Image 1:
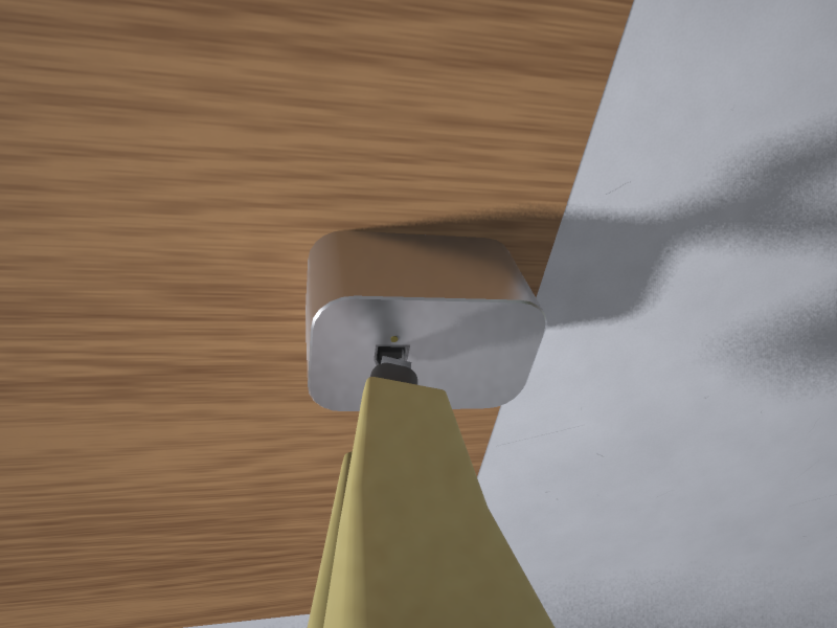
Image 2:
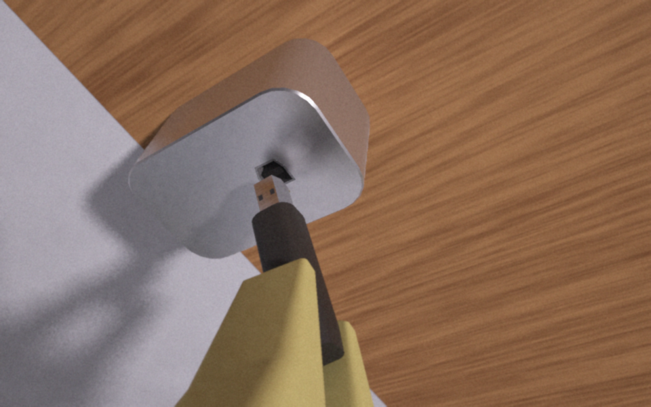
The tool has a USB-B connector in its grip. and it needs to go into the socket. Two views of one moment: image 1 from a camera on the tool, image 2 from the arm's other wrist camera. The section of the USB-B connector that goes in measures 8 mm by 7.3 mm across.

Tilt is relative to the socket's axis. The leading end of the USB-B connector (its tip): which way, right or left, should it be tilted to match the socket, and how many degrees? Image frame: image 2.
Right, 25°
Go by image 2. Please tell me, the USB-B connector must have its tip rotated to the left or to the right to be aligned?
To the right.
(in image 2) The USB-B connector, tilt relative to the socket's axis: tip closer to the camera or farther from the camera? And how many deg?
closer, 3°
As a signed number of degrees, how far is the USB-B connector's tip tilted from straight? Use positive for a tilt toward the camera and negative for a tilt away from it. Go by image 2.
+3°
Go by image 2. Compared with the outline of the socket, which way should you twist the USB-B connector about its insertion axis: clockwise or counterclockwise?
Twist it counterclockwise.
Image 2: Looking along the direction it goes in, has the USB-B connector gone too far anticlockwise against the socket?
No
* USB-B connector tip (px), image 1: (393, 371)
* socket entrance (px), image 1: (391, 357)
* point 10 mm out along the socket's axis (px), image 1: (396, 382)
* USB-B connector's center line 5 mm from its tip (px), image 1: (393, 377)
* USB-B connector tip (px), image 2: (269, 186)
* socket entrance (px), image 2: (273, 174)
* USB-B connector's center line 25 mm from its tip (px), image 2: (289, 260)
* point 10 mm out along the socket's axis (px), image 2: (265, 196)
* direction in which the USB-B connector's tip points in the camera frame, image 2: [-0.27, -0.73, 0.63]
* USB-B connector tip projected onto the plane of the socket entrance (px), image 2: (273, 174)
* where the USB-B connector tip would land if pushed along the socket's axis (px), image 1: (391, 357)
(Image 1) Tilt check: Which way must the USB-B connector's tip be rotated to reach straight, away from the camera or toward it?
The tip must be rotated 24° toward the camera.
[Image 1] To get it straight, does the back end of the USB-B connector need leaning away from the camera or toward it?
Away from the camera
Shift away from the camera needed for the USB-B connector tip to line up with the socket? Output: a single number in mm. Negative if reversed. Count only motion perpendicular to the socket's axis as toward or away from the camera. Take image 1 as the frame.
0.0
